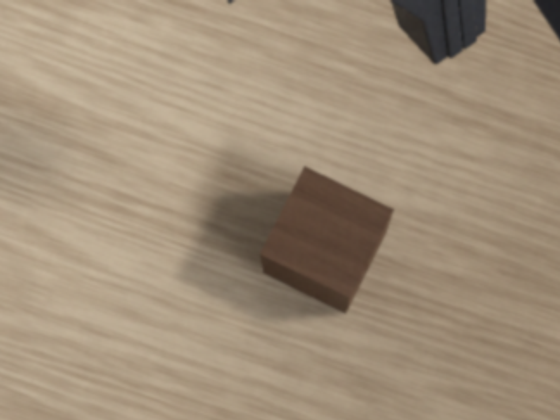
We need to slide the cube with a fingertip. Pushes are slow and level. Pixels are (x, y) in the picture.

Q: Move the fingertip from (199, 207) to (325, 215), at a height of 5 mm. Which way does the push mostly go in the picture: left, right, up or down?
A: right

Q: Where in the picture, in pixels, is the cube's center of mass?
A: (326, 242)

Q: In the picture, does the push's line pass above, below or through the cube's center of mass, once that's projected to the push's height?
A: Above it

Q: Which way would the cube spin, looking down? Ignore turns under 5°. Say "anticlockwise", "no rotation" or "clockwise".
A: clockwise
